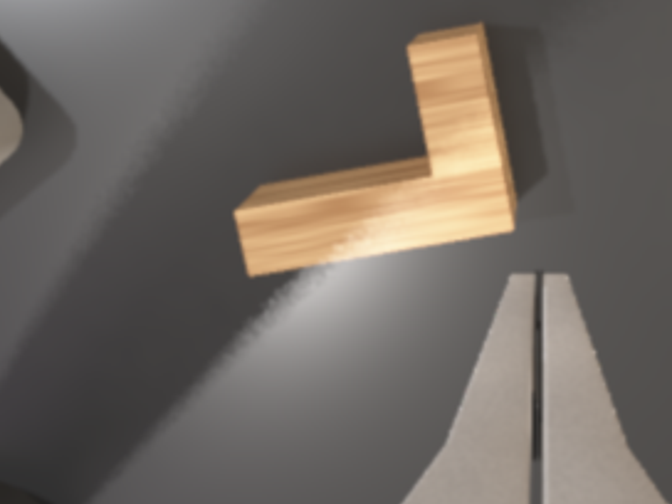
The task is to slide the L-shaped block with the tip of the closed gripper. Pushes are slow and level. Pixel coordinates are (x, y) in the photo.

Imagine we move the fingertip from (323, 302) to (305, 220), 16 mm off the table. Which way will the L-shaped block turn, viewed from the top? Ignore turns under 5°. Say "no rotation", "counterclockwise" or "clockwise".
clockwise
